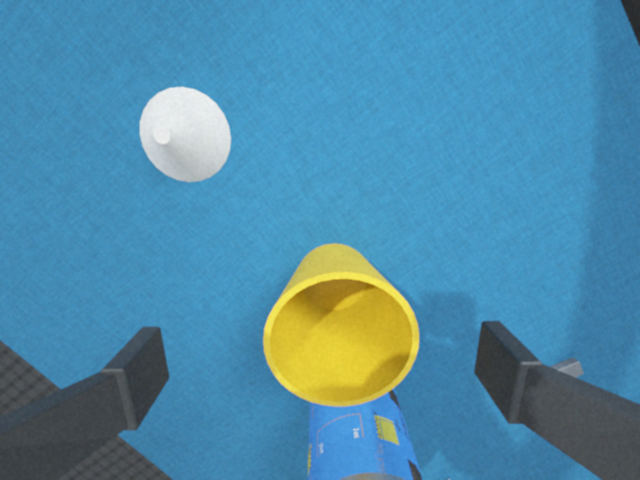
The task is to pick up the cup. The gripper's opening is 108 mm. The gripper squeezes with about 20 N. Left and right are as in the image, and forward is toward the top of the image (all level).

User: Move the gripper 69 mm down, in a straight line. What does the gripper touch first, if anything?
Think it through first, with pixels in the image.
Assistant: Path of the gripper's tip: (321, 350) to (320, 272)
Height above the table: 142 mm to 73 mm
Nothing is in the way.
Answer: Nothing

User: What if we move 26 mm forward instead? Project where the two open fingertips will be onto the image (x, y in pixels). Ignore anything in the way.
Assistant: (154, 285) and (488, 279)
